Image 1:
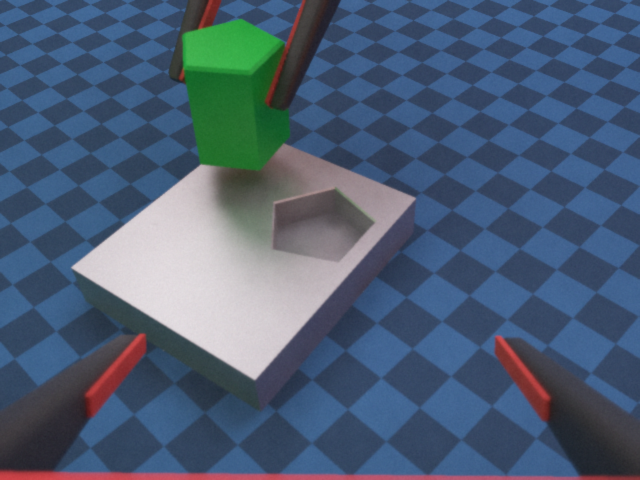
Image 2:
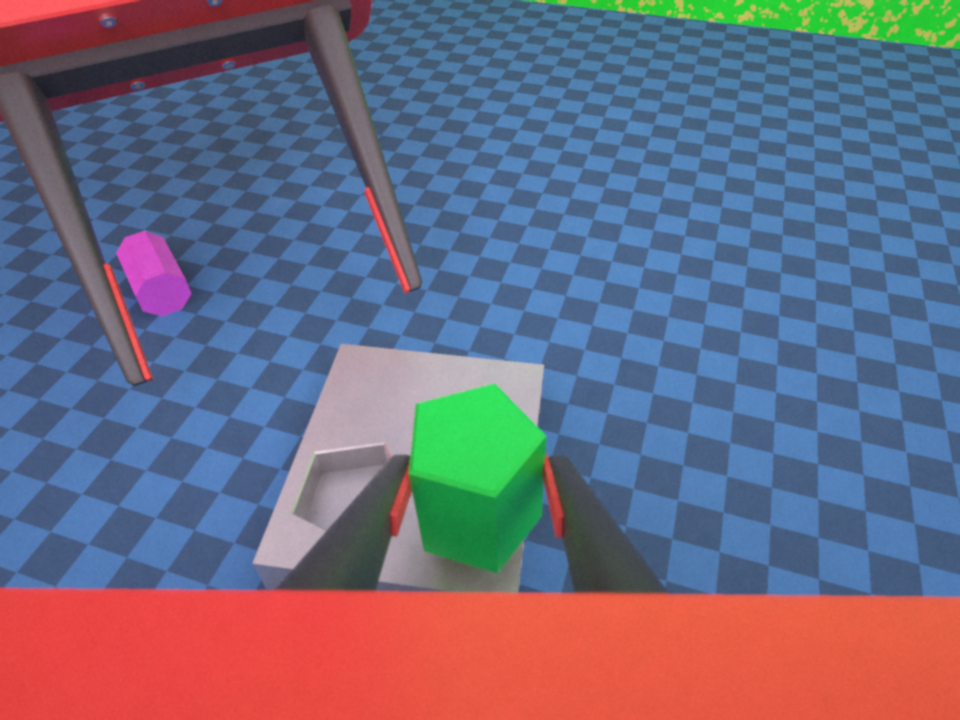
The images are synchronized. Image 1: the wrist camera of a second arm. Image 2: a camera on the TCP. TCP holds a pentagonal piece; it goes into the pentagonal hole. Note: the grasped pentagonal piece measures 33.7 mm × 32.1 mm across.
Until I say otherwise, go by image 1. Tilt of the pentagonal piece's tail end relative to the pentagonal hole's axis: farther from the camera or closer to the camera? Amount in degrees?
1 degree closer

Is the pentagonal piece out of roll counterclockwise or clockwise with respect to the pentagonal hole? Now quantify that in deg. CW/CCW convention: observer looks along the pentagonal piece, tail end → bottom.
8 degrees counterclockwise

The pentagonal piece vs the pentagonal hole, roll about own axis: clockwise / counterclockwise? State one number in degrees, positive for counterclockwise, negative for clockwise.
8

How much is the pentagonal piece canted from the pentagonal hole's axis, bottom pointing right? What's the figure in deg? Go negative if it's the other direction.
-1

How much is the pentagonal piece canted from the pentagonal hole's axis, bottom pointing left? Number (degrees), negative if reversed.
1

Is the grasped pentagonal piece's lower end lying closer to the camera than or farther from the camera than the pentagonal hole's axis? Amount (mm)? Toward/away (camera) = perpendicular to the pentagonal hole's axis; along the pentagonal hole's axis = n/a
34.7 mm farther

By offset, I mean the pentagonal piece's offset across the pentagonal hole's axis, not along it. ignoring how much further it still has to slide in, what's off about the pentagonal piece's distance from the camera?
it's too far

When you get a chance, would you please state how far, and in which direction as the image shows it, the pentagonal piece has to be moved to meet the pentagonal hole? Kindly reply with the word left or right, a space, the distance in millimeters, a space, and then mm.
right 23.8 mm
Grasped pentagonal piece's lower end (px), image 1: (240, 143)
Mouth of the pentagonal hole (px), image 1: (318, 223)
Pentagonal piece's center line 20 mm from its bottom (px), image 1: (234, 96)
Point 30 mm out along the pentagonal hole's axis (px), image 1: (315, 150)
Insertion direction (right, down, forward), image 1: [0.04, 0.70, 0.71]
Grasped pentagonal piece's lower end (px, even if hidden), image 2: (477, 518)
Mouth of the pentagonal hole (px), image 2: (351, 487)
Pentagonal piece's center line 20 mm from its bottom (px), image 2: (475, 478)
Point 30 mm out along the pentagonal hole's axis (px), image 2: (335, 427)
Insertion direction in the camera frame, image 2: [0.01, 0.68, 0.73]
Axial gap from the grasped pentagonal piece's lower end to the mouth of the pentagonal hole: 9.4 mm
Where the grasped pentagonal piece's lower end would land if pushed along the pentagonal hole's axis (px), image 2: (478, 535)
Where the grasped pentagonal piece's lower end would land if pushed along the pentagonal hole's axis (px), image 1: (243, 164)
